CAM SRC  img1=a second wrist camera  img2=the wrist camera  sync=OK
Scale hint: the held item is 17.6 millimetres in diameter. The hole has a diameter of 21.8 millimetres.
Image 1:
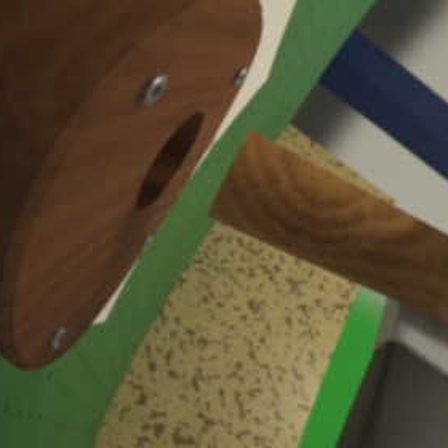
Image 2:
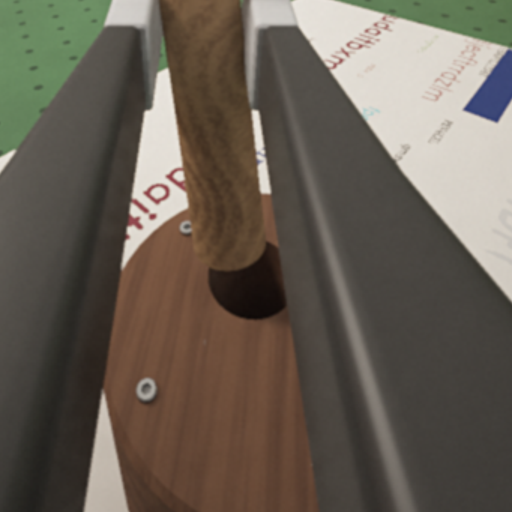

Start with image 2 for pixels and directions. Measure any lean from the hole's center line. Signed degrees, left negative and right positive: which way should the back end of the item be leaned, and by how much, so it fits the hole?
+4°
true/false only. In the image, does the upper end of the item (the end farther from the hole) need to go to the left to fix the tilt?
false
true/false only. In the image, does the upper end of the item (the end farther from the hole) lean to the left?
true
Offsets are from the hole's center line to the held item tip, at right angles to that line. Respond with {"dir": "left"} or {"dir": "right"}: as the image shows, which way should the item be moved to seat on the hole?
{"dir": "right"}
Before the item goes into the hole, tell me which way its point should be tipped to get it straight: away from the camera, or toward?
Away
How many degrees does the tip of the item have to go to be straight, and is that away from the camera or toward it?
9°, away from the camera
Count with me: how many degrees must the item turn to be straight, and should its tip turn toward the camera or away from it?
9 degrees, away from the camera.
